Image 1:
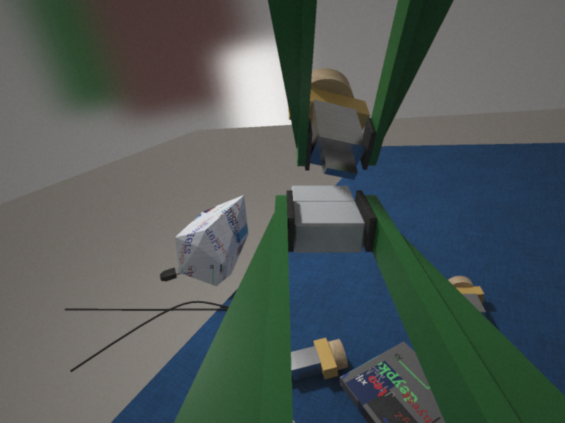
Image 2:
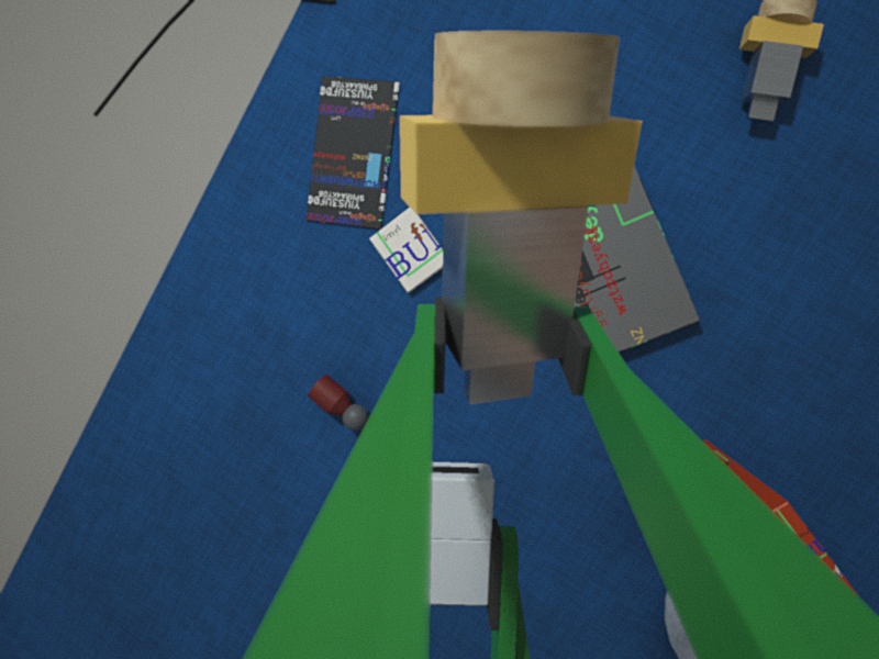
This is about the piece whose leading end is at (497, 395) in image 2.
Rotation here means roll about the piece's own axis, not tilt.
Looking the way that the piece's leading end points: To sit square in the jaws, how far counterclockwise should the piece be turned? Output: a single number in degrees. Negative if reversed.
-15
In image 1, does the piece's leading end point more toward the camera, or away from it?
Toward
